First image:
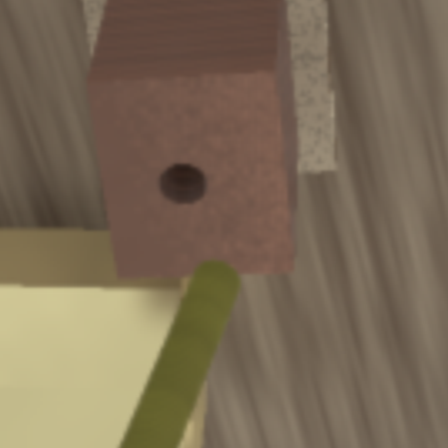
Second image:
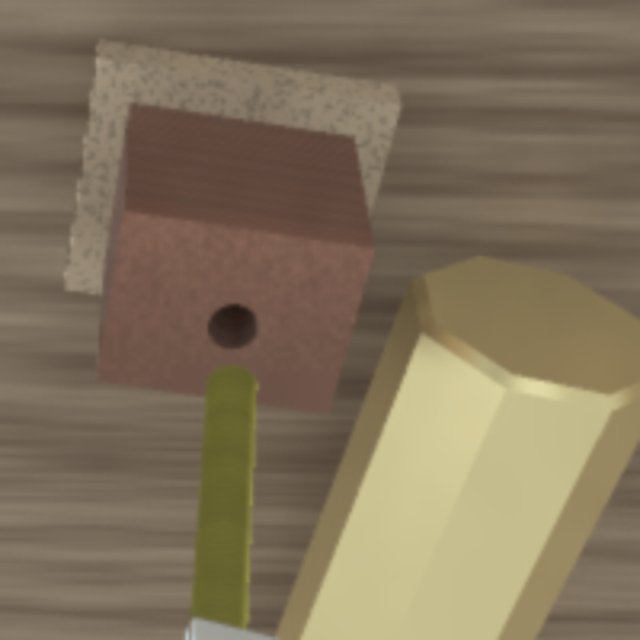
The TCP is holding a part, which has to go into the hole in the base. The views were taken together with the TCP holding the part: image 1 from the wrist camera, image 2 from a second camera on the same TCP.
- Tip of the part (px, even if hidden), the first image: [218, 276]
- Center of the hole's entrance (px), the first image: [183, 184]
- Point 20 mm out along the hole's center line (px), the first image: [168, 295]
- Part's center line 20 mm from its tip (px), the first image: [166, 404]
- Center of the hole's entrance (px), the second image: [233, 327]
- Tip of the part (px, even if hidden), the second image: [231, 381]
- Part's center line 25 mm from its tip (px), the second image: [221, 573]
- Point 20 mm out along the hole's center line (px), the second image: [238, 431]
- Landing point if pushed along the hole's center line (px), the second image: [227, 281]
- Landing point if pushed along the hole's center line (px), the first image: [228, 169]
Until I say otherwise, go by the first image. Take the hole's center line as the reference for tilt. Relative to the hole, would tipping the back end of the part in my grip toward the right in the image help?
Yes
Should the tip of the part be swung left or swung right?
It should be swung left.
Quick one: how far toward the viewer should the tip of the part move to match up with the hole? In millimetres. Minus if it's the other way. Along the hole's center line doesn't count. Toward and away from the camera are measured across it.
-2.6
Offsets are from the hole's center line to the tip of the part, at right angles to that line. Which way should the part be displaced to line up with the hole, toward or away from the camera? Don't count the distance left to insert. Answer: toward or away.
away
